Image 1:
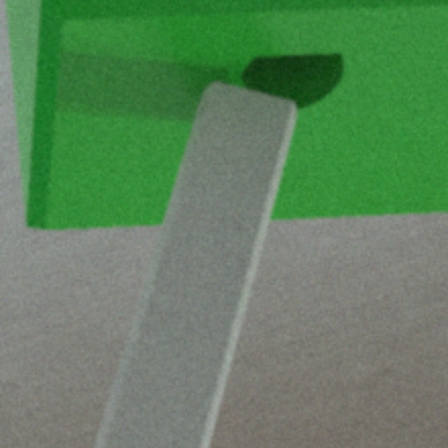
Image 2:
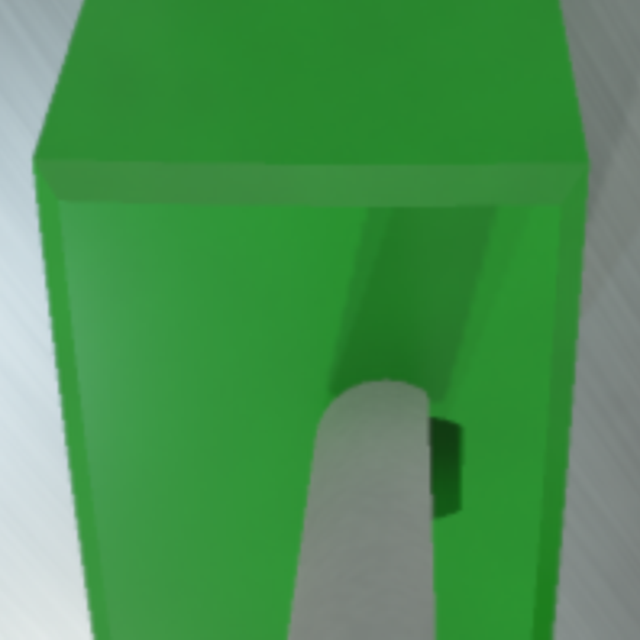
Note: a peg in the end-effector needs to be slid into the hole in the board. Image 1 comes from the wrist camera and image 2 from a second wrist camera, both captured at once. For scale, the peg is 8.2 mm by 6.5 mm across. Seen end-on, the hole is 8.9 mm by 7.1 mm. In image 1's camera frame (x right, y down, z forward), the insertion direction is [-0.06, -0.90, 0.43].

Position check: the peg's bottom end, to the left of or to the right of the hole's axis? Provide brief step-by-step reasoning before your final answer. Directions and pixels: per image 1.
Tip at [248, 110], hole at [291, 77]
Gap along the axis ≈ 1.6 mm
Pushed straight in, it lands at [245, 95]
Its miss has a component of 48.5 px left
Scale that way ≈ 12.13 px/mm
Offset = 48.5 / 12.13 = 4.0 mm
Final answer: left
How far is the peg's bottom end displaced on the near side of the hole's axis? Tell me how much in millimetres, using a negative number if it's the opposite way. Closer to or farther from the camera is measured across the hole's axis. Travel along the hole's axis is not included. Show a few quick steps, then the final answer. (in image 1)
Image 1: tip at [248, 110], hole at [291, 77]
Image 2: tip at [385, 444], hole at [418, 469]
Let g be the gap along the axis, d the offset away from image 1's camera, and s the offset to the right in image 1
s ≈ -4.0 mm
In image 1 it looks 1.7 mm out along the axis: 0.77 g + 0.64 d + 0.01 s = 1.7
In image 2 it looks -1.9 mm across the axis (right is positive): -0.96 d + 0.29 s = -1.9
Solving: g = 1.6 mm, d = 0.8 mm
Final answer: -0.8
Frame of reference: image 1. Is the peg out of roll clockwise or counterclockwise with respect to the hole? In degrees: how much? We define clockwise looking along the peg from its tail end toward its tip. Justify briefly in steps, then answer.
Across its tip, its midline runs from [201, 97] to [294, 122]
Matched to the hole, that would run from [201, 98] to [295, 121]
So it's rolled about 1° clockwise
Final answer: clockwise, 1°
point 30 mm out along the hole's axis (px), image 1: [353, 385]
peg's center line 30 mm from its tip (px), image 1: [163, 405]
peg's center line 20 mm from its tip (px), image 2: [380, 587]
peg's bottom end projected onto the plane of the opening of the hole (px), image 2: [385, 427]
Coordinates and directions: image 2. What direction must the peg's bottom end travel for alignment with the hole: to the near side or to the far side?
far side
